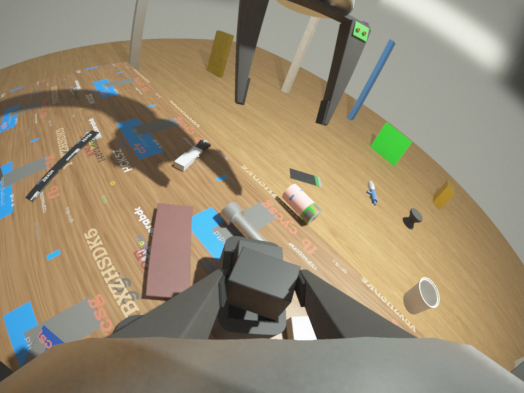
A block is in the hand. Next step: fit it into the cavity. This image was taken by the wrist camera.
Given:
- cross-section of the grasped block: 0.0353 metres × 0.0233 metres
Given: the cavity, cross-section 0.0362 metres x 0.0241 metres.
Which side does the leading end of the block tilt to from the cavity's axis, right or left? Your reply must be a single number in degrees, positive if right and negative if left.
+8
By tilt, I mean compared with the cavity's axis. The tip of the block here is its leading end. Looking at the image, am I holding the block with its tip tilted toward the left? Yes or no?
No
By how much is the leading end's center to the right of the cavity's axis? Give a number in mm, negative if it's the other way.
-2.2
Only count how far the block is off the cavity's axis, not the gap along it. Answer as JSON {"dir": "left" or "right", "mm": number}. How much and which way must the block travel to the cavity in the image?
{"dir": "right", "mm": 2.2}
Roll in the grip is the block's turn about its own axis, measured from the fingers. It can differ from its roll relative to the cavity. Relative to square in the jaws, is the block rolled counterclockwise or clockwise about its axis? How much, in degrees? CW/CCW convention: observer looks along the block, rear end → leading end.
18 deg clockwise
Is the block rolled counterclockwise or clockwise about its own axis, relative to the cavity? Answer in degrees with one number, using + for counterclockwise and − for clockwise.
-18
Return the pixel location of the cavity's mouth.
[253, 304]
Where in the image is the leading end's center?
[255, 297]
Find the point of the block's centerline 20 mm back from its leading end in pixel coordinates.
[260, 286]
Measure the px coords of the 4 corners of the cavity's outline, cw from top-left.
[230, 286], [275, 292], [276, 321], [228, 317]
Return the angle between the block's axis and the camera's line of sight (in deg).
21
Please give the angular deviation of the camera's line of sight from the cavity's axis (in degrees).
24
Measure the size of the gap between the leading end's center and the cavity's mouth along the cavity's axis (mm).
13.6
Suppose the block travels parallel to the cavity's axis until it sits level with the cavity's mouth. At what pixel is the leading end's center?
[250, 303]
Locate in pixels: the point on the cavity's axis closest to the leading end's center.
[258, 298]
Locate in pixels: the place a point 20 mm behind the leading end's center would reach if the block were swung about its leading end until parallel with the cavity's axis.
[264, 286]
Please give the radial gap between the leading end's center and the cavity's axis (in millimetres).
2.4
